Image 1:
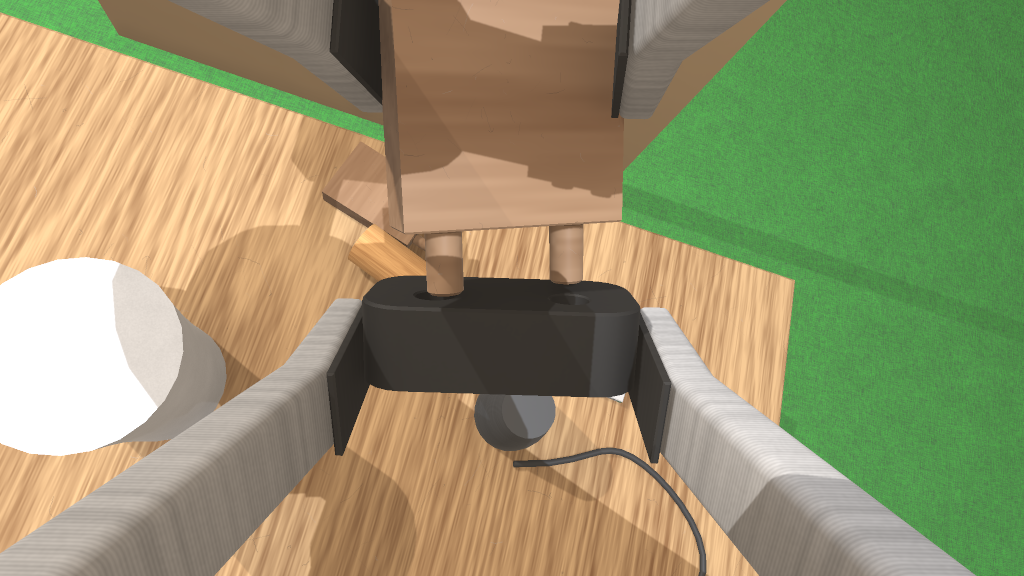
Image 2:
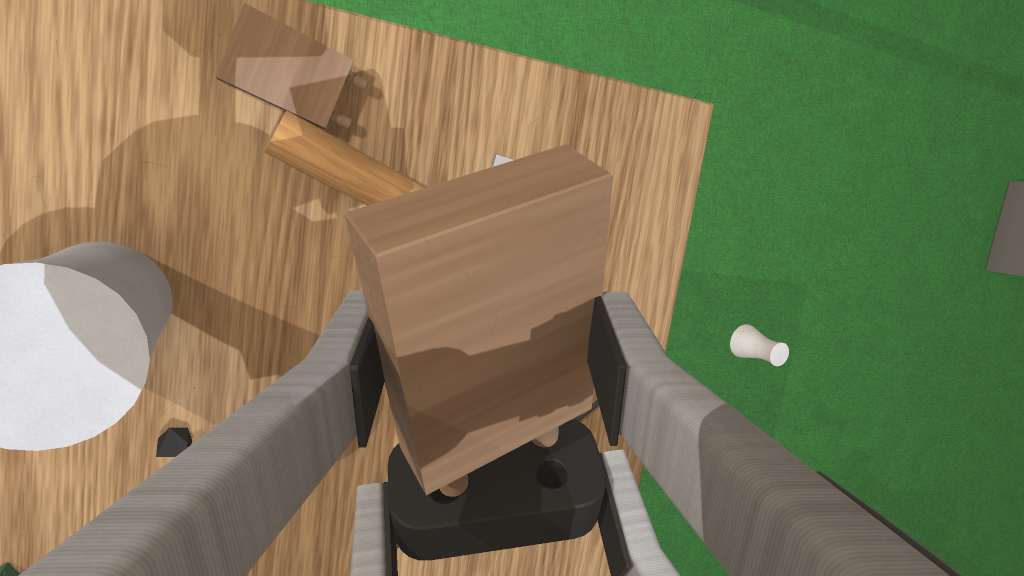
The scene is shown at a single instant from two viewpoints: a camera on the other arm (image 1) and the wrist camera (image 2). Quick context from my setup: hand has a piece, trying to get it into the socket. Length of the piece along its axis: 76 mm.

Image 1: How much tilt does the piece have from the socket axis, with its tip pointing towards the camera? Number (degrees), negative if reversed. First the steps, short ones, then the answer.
If it were straight, the piece would be seen about 76° from end-on
It's seen about 78° from end-on
Its tail end leans 78 - 76 = 2° further from the camera, so its tip points nearer to the camera
Final answer: 2
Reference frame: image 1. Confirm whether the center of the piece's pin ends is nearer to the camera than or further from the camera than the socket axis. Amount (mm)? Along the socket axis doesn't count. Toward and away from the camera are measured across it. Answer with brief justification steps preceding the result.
Image 1: tip at (508,287), socket at (502,296)
Image 2: tip at (500,460), socket at (499,480)
Let g be the gap along the axis, d the offset away from image 1's camera, and s the offset to the right in image 1
s ≈ 1.1 mm
In image 1 it looks 2.0 mm out along the axis: 0.97 g + 0.26 d = 2.0
In image 2 it looks 4.8 mm out along the axis: 0.51 g + 0.84 d + 0.15 s = 4.8
Solving: g = 0.7 mm, d = 5.1 mm
Final answer: further, 5.1 mm
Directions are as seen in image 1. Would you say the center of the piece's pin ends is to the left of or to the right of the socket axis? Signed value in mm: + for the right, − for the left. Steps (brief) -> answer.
Tip at (508,287), socket at (502,296)
Gap along the axis ≈ 0.7 mm
Pushed straight in, it lands at (508,290)
Its miss has a component of 5.4 px to the right
Scale that way ≈ 5.1 px/mm
Offset = 5.4 / 5.1 = 1.1 mm
Final answer: 1.1
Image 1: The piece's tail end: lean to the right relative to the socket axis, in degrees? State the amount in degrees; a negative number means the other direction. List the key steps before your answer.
Tip at (508,287)
50 mm back along its center line: (503,19)
If it were straight, that would be at (517,17)
The difference has a component of 14.2 px to the left
At about 5.52 px/mm, that's 14.2 / 5.52 = 2.6 mm
Its tail end leans asin(2.6 / 50) = 3° that way, so its tip points to the right
Final answer: -3
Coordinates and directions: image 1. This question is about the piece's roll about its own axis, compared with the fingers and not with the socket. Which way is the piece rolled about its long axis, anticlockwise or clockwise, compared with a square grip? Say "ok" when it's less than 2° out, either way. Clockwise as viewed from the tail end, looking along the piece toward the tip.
anticlockwise
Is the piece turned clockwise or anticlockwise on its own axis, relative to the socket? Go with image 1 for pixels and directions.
anticlockwise
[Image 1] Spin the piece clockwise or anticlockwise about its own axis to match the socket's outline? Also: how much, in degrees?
clockwise, 21°
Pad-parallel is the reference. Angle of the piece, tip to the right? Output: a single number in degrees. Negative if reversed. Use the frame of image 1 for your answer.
3
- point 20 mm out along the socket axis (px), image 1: (505,191)
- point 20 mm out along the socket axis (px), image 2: (500,431)
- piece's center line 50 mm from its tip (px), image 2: (490,308)
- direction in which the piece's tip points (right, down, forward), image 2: [0.03, 0.77, 0.64]
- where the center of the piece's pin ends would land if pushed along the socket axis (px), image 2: (500,461)
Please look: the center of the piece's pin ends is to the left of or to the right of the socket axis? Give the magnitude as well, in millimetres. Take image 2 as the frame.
right, 0.1 mm
